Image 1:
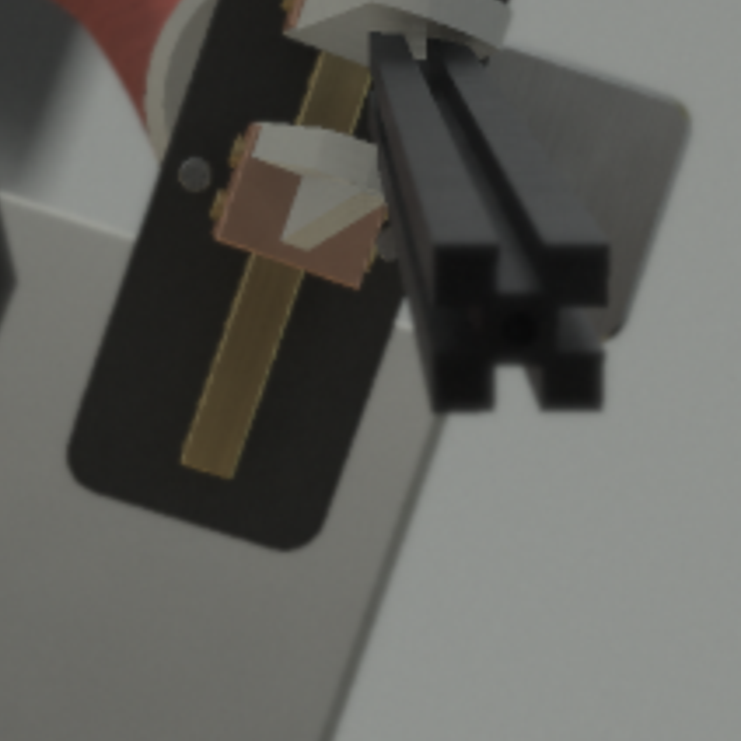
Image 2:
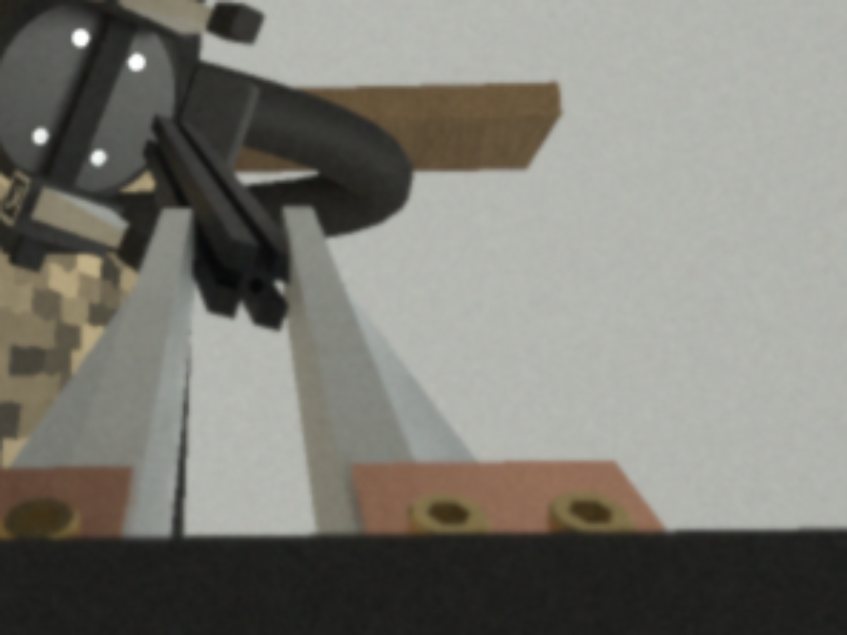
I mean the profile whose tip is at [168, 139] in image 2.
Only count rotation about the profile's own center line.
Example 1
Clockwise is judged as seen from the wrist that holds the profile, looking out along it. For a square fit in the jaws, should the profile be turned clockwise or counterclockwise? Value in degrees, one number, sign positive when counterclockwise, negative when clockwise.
20
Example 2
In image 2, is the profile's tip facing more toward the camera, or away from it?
Away
